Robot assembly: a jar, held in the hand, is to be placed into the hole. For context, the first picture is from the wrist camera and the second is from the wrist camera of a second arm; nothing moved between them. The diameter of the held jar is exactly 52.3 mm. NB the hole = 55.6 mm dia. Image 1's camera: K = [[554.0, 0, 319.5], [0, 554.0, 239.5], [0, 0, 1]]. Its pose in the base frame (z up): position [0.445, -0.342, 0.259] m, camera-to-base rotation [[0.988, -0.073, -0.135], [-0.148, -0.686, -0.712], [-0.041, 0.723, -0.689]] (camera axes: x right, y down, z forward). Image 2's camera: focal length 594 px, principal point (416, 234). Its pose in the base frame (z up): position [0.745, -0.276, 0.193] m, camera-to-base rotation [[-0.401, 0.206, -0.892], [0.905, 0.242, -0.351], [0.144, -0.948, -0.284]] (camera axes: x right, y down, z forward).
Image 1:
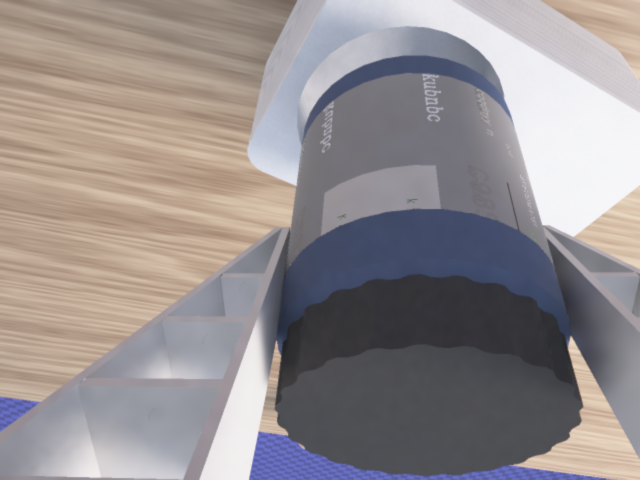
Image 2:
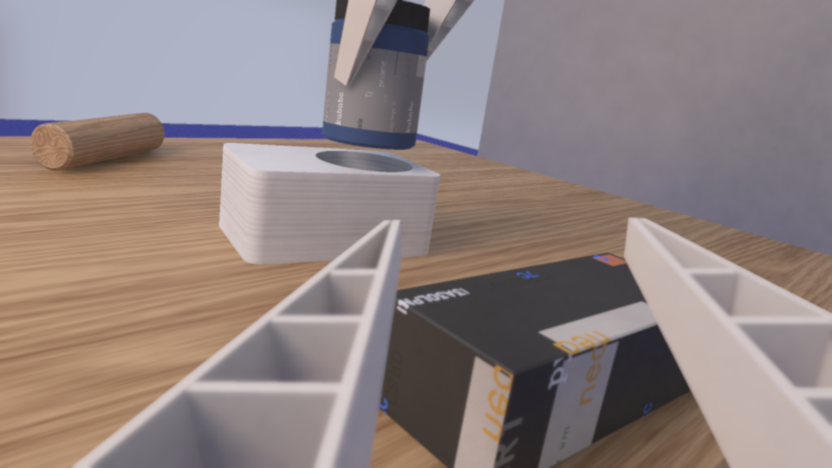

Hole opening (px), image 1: (399, 125)
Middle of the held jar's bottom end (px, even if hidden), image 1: (405, 144)
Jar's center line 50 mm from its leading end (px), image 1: (415, 305)
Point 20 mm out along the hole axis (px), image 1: (403, 172)
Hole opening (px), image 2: (364, 160)
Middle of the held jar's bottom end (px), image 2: (368, 142)
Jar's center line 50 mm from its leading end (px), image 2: (378, 49)
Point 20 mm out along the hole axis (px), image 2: (369, 125)
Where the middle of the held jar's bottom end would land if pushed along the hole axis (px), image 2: (366, 161)
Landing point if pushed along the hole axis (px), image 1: (402, 120)

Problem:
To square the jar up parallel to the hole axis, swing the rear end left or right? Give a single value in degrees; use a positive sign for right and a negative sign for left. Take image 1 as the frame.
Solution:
1.5

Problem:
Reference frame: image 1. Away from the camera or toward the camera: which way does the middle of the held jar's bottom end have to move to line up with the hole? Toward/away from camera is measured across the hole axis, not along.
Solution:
Away

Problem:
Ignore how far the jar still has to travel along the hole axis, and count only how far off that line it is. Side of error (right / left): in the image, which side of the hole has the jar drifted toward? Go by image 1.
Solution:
Right

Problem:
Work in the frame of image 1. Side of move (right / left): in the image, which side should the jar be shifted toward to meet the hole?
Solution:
Left

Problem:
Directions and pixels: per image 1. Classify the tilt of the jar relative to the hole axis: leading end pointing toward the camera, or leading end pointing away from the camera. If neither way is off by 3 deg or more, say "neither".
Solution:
neither

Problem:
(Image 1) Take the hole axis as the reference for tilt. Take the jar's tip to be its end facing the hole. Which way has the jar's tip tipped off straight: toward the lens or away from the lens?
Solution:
Toward the lens, by 1.5°.
